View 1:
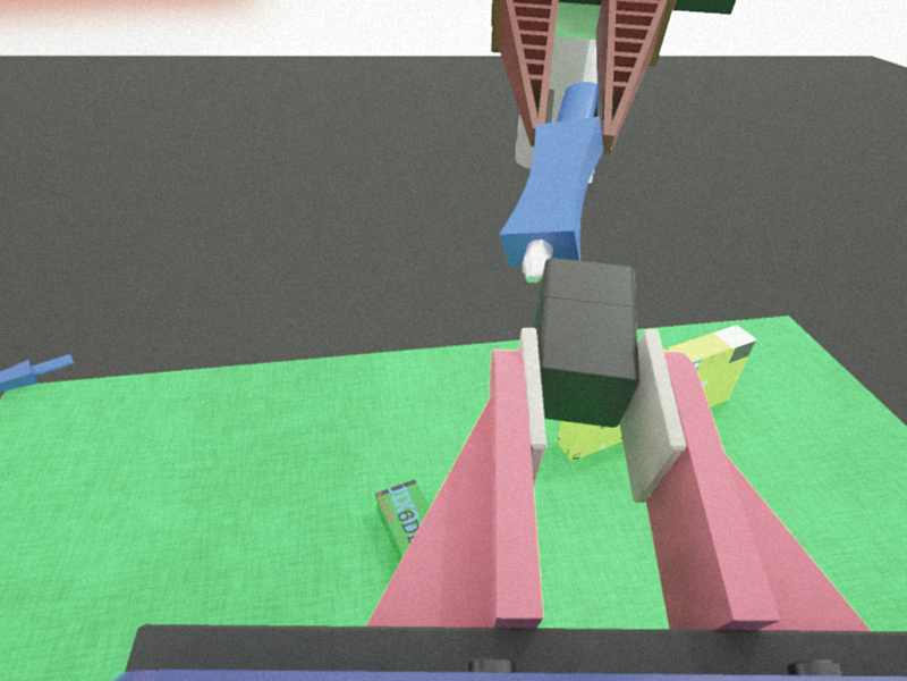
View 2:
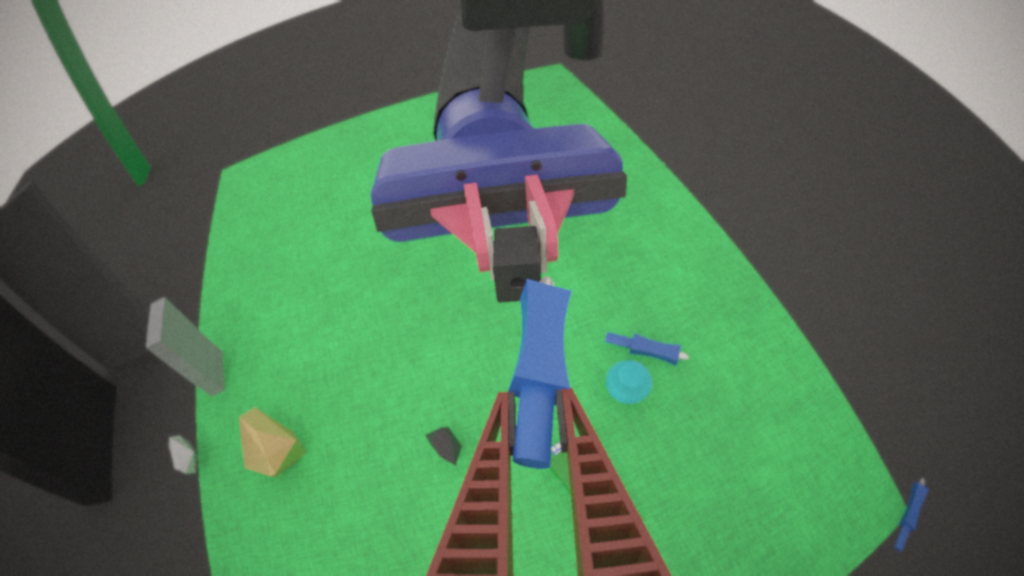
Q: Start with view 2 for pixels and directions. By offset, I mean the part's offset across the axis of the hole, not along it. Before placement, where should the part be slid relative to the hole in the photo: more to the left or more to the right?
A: It should be slid more to the left.

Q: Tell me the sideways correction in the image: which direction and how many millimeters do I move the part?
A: Left, 9.8 mm

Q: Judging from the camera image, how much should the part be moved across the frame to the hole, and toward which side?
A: 9.8 mm toward the left

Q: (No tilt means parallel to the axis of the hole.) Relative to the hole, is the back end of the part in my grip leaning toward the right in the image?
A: No

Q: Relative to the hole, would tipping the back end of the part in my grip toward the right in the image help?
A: Yes

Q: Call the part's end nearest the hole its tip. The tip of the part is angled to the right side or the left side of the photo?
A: It is angled to the right side.

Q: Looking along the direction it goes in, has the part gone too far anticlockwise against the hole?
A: No

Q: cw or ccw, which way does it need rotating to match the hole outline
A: ccw

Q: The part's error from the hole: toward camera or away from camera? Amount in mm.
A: Toward camera, 1.4 mm.

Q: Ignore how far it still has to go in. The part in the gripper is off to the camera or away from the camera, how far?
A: To the camera, 1.4 mm.

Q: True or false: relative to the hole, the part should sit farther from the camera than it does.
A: True
